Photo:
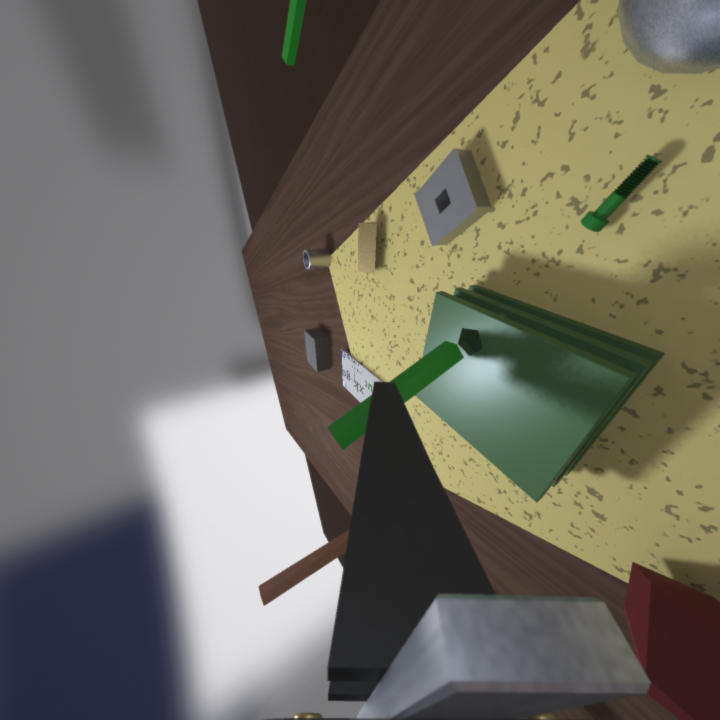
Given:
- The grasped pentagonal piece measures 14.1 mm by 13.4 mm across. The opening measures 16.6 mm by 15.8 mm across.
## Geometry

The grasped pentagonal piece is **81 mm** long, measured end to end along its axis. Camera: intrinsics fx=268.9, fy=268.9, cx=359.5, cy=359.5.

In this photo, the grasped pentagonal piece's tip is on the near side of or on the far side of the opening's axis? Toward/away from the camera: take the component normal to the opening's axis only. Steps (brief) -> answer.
Tip at (453, 351), opening at (469, 341)
Gap along the axis ≈ 8.0 mm
Pushed straight in, it lands at (463, 347)
Its miss has a component of 8.1 px to the far side
Scale that way ≈ 1.43 px/mm
Offset = 8.1 / 1.43 = 5.7 mm
Final answer: far side
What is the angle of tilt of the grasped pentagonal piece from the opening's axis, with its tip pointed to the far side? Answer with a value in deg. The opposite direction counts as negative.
-16
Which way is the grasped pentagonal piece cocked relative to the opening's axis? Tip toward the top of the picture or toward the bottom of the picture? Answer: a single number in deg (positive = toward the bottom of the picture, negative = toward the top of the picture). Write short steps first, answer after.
Tip at (453, 351)
50 mm back along its center line: (383, 403)
If it were straight, that would be at (381, 376)
The difference has a component of 28.4 px toward the bottom of the picture
At about 2.01 px/mm, that's 28.4 / 2.01 = 14.1 mm
Its tail end leans asin(14.1 / 50) = 16° that way, so its tip points toward the top of the picture
Final answer: -16
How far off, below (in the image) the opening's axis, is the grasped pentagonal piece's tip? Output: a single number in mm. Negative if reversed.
2.2
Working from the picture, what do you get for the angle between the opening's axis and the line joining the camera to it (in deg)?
41 deg
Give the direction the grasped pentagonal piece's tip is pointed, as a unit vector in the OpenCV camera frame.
[0.80, -0.55, 0.21]
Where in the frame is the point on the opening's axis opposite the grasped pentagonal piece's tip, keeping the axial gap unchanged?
(459, 344)
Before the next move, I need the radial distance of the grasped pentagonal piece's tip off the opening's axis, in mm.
6.1 mm
